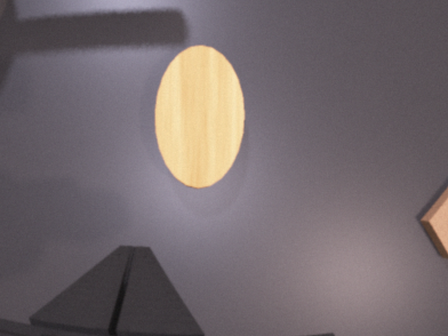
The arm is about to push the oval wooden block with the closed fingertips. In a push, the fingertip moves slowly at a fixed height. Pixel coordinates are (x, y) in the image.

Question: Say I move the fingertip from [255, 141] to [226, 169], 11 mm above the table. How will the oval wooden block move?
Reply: It slides, and turns clockwise by about 15° (seen from above).
